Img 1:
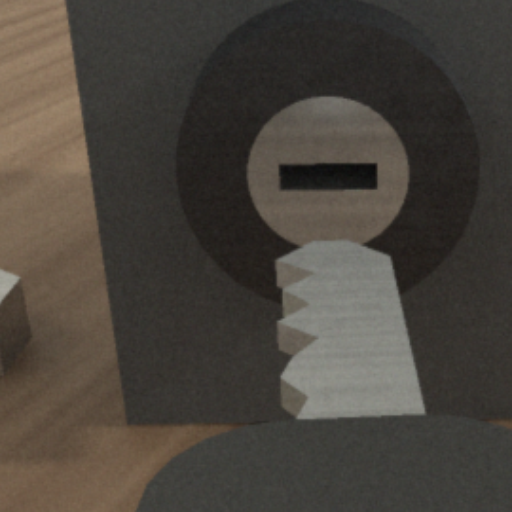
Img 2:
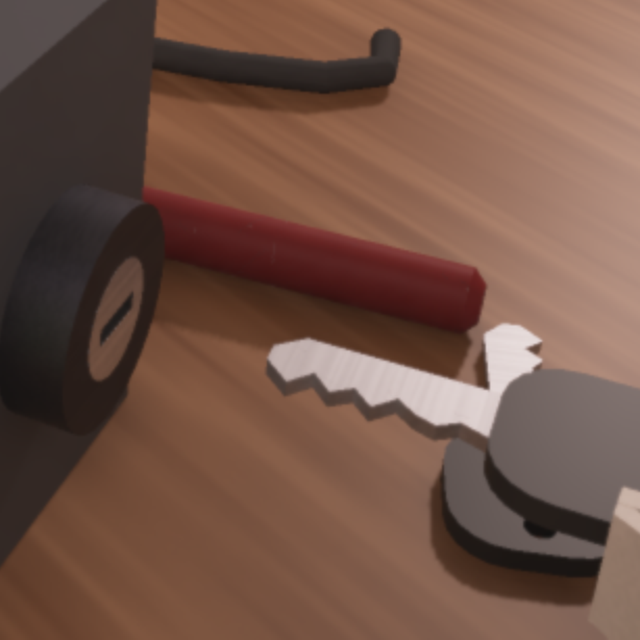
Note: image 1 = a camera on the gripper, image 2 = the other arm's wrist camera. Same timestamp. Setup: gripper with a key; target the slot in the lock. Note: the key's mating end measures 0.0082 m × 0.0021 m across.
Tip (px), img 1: (330, 253)
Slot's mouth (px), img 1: (328, 176)
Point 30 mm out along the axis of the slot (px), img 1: (328, 346)
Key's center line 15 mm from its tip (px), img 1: (343, 356)
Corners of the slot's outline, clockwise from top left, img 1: (278, 163), (377, 162), (377, 189), (279, 190)
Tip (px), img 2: (269, 359)
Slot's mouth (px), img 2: (116, 318)
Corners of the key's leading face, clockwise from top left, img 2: (274, 345), (272, 361), (265, 373), (267, 358)
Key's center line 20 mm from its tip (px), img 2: (453, 413)
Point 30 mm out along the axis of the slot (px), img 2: (374, 403)
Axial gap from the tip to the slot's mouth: 18.1 mm
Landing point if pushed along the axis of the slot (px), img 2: (117, 310)
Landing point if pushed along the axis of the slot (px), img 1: (330, 165)
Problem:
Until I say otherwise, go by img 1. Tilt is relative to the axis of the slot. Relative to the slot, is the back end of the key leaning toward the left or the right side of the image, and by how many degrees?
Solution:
Toward the right side, 3 degrees
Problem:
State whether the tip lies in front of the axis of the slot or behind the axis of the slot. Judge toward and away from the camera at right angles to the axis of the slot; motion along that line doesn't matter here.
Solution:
In front
